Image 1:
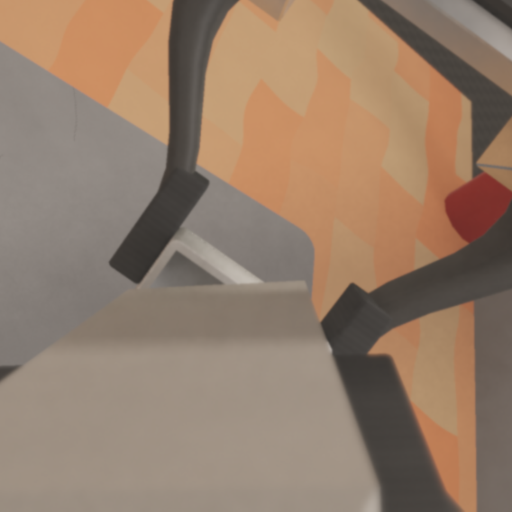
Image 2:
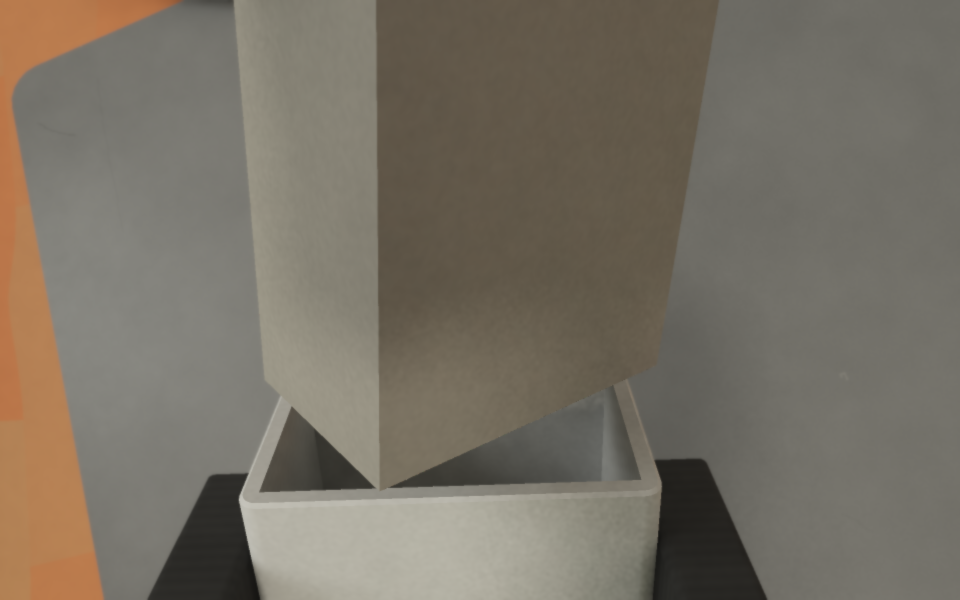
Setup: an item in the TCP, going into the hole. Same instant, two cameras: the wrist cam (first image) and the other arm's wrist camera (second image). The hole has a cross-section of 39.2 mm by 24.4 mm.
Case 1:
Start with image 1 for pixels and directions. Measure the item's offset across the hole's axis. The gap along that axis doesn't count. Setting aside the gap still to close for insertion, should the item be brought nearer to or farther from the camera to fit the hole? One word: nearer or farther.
farther
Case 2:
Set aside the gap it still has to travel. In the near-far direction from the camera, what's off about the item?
It's too near the camera.
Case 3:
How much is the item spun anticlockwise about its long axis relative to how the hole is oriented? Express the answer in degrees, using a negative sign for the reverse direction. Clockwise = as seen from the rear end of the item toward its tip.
+39
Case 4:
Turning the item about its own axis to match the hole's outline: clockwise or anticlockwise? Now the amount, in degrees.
Clockwise, 39°
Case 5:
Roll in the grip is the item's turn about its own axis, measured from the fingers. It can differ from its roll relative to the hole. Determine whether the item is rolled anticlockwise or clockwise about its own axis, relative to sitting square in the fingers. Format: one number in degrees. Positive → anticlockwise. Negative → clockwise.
+1
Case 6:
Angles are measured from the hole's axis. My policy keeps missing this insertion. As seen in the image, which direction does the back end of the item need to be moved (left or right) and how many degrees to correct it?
Right, 4 degrees
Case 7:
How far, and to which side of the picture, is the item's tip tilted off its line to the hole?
4° to the right
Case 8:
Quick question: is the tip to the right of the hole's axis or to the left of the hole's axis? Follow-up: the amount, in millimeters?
0 mm
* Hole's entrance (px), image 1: (217, 345)
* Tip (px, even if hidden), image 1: (219, 335)
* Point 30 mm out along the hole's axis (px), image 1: (216, 391)
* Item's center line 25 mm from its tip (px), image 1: (208, 364)
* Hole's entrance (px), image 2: (452, 418)
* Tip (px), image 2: (467, 381)
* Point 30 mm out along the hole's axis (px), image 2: (437, 167)
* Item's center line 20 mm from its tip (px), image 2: (476, 206)
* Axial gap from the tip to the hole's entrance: 7 mm
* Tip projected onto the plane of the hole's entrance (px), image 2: (470, 436)
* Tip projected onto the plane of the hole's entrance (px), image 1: (219, 326)
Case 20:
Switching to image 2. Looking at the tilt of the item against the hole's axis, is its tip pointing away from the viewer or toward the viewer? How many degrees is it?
Away, 1°
